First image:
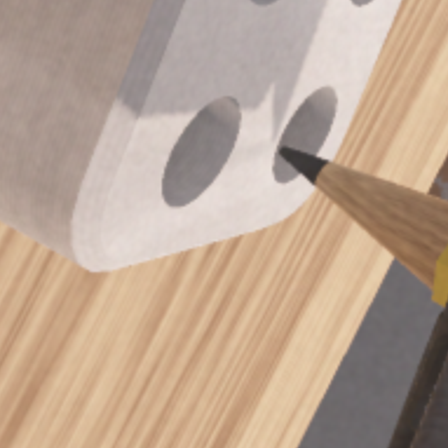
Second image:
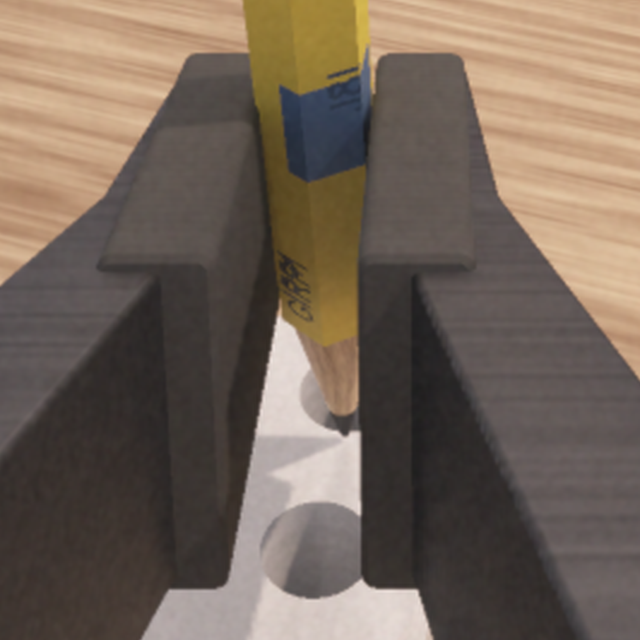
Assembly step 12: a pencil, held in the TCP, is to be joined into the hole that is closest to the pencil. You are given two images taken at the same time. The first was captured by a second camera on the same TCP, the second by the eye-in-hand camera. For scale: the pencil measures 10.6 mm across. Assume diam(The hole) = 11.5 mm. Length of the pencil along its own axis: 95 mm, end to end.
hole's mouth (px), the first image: (305, 134)
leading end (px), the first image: (282, 150)
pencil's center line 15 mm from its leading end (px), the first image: (400, 218)
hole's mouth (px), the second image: (350, 391)
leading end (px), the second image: (345, 433)
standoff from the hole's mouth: 1.2 mm
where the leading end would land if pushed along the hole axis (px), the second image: (345, 440)
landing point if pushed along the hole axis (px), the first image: (272, 145)

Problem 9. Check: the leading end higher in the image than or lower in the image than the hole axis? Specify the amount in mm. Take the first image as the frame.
lower, 2.5 mm

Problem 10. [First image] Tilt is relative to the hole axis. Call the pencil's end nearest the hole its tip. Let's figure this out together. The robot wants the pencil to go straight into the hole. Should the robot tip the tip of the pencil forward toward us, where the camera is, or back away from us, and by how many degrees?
Forward toward us, 7 degrees.

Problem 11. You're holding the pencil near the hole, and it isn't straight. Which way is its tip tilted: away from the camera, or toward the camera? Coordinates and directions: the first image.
away

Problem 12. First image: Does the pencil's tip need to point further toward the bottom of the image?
Yes

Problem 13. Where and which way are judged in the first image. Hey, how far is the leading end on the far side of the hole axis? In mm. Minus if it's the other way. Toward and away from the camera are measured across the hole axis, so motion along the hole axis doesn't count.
-6.4

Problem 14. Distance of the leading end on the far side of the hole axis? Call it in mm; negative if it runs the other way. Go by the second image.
-6.8

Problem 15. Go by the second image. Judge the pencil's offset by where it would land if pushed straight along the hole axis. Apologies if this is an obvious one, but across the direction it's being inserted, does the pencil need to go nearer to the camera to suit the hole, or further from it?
further
